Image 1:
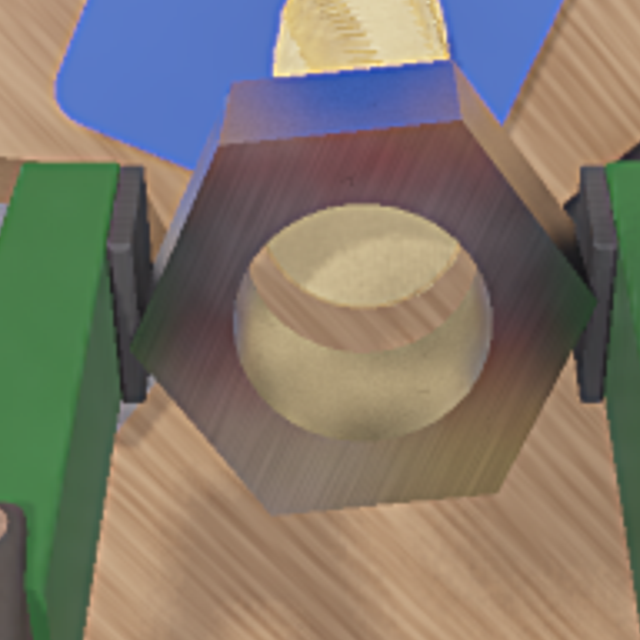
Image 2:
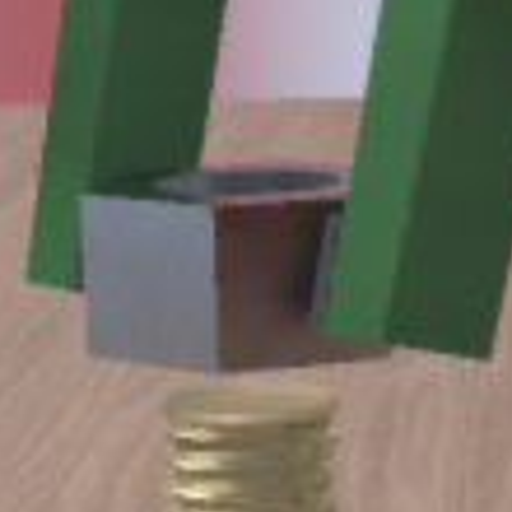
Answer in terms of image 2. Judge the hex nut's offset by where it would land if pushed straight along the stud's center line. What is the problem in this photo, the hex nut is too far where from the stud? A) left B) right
B
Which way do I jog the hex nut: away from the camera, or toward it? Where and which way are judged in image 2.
toward
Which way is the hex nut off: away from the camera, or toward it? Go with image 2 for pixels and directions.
away
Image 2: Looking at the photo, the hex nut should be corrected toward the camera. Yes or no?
Yes
